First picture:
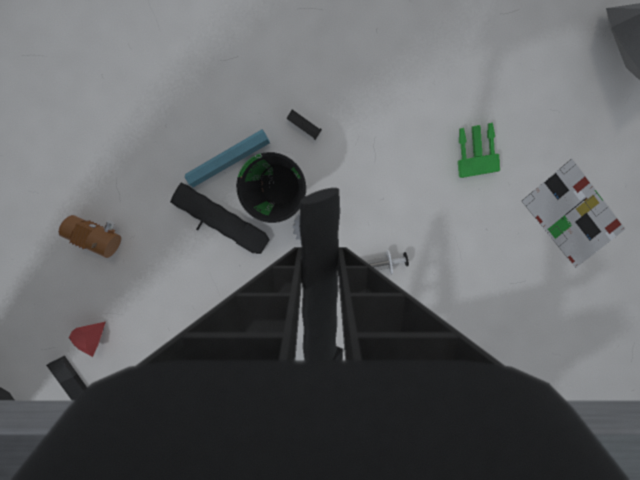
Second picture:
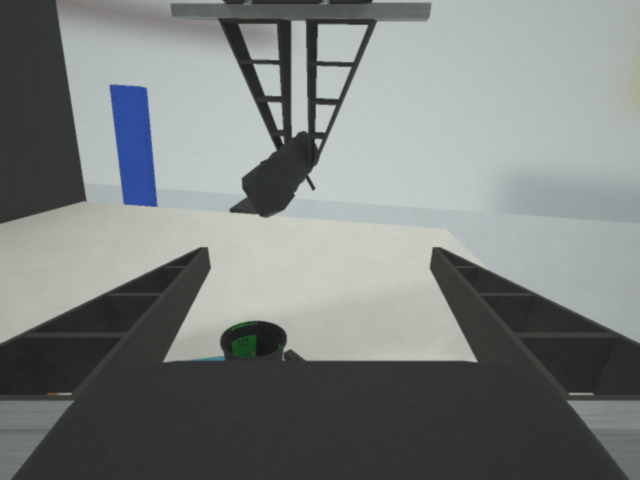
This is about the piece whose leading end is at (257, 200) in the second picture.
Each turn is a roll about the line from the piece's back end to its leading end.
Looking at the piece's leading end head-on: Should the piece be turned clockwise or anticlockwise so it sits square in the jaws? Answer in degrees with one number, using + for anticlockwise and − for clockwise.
-30

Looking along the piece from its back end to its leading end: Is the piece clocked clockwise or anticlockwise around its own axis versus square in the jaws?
clockwise

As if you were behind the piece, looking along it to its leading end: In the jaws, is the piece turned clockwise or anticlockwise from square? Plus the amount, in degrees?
clockwise, 30°

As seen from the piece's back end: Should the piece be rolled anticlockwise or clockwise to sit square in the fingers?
anticlockwise
